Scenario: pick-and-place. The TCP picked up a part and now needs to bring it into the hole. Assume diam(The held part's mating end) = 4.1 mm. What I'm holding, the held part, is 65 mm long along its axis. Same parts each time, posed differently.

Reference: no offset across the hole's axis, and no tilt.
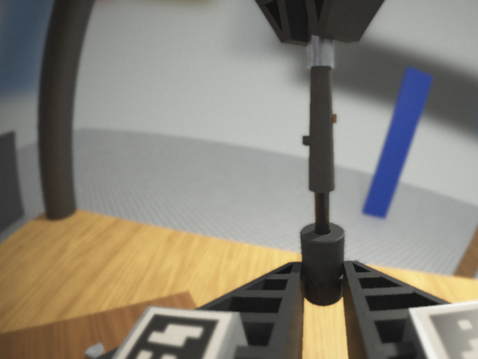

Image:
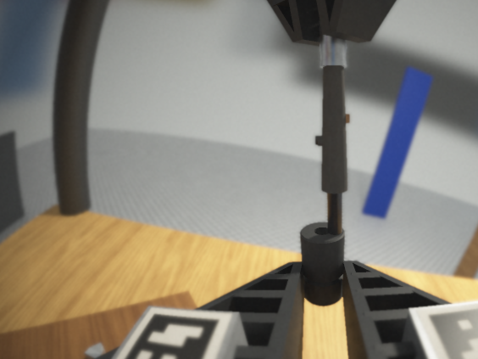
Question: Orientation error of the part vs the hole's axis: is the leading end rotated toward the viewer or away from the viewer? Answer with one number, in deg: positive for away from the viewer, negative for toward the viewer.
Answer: -0.8
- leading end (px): [334, 231]
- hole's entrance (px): [322, 230]
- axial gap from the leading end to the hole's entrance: 0.2 mm

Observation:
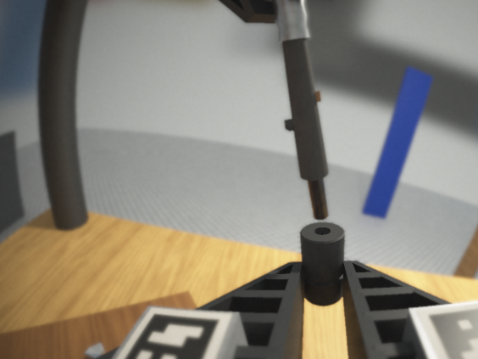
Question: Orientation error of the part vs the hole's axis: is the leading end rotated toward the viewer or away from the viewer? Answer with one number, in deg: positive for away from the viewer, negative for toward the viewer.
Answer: 10.4
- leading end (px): [321, 216]
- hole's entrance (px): [322, 230]
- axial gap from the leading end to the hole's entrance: 5.8 mm

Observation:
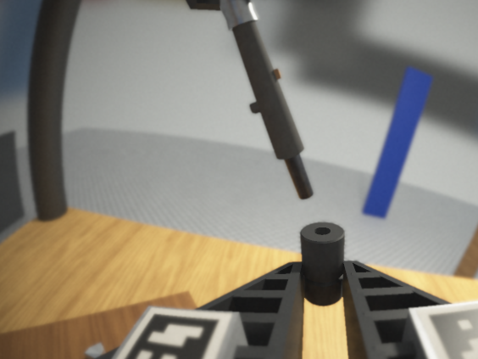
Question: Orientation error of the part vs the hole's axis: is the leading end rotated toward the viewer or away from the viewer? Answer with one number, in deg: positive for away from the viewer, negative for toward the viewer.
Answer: 11.3
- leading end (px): [306, 195]
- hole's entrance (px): [322, 230]
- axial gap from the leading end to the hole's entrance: 11.5 mm
